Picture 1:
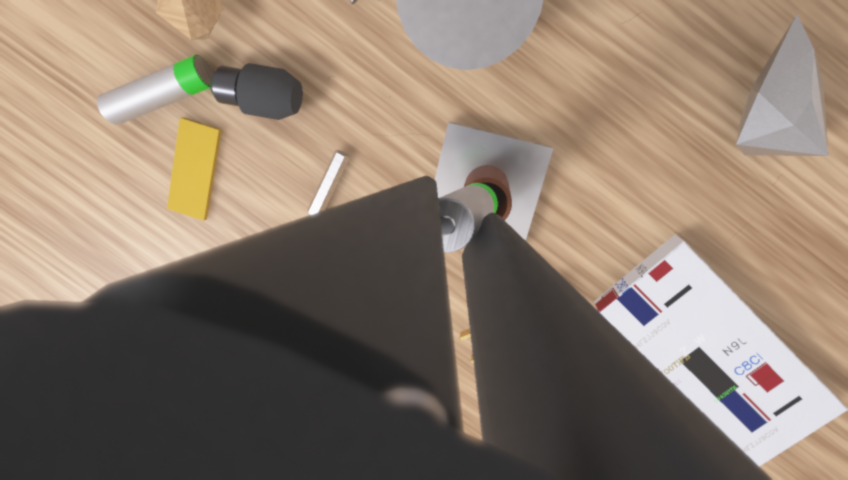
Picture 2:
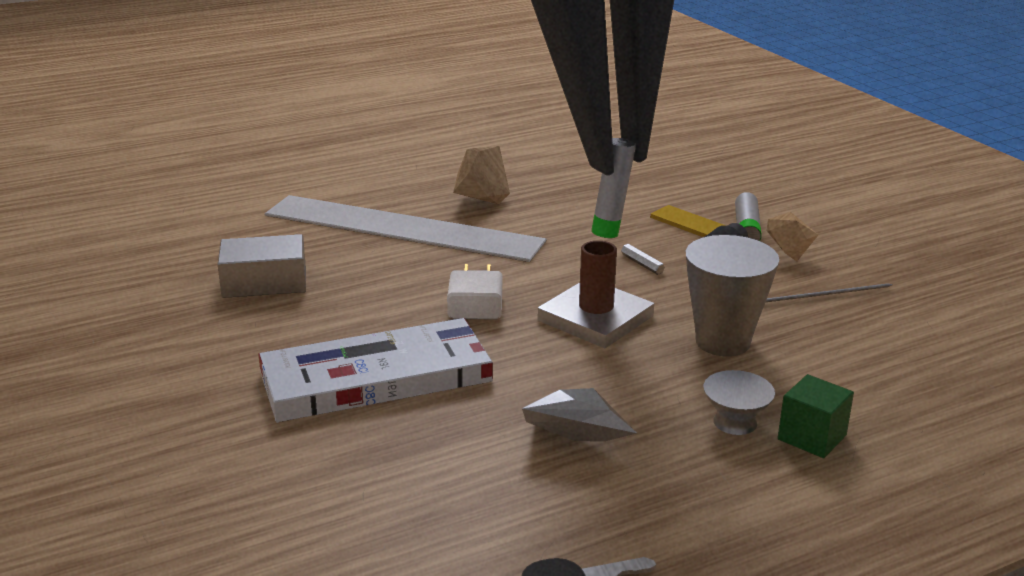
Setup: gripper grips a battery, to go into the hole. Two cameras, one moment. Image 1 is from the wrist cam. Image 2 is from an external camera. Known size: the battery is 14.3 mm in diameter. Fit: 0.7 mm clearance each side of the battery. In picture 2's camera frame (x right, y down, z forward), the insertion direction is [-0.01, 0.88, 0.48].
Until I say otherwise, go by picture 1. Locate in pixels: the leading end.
(477, 203)

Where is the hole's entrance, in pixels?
(485, 203)

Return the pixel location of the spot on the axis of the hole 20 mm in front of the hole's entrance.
(485, 216)

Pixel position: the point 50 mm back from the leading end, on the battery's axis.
(446, 225)

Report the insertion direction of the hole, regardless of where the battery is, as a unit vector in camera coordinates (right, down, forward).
[0.12, -0.27, 0.95]

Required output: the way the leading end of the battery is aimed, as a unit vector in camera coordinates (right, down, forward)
[0.25, -0.18, 0.95]

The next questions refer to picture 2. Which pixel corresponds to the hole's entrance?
(599, 248)

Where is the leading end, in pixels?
(604, 233)

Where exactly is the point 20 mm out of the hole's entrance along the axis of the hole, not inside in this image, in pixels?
(600, 213)

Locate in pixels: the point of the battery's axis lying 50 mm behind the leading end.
(622, 141)

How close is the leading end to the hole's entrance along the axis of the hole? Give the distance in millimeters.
7.5 mm

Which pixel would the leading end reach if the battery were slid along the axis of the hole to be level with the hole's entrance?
(604, 246)

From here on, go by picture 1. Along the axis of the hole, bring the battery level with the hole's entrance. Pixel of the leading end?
(477, 199)

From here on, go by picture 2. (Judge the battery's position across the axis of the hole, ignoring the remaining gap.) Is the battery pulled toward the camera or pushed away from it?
pushed

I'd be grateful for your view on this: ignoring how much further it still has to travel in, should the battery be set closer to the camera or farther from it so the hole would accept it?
closer

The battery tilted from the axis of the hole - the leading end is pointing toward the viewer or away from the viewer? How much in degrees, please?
toward, 5°

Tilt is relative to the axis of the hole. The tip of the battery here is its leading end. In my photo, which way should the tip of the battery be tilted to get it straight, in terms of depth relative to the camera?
Away from the camera
